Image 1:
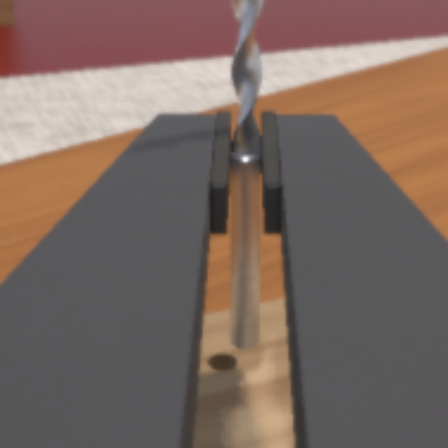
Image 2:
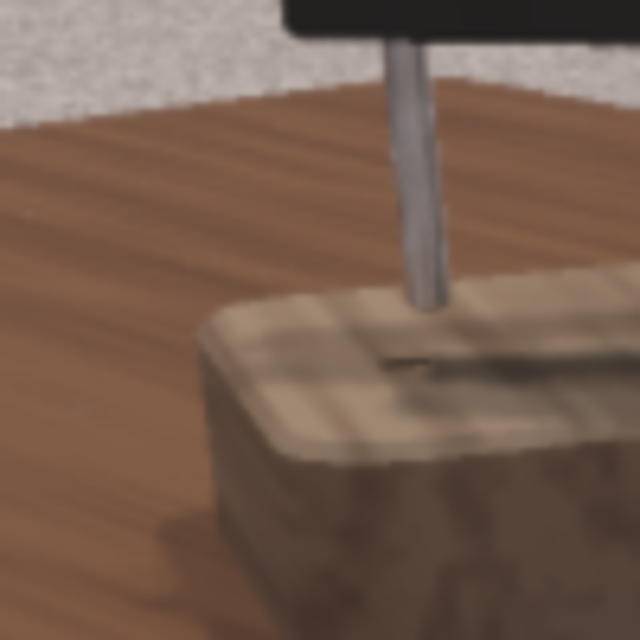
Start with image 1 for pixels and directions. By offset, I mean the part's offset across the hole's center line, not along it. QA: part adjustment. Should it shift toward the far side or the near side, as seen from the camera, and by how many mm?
Far side, 1.7 mm
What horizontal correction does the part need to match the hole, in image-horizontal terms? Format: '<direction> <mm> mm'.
left 2.6 mm
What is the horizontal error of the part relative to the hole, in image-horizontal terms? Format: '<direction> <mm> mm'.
right 2.6 mm
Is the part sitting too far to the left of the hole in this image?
No
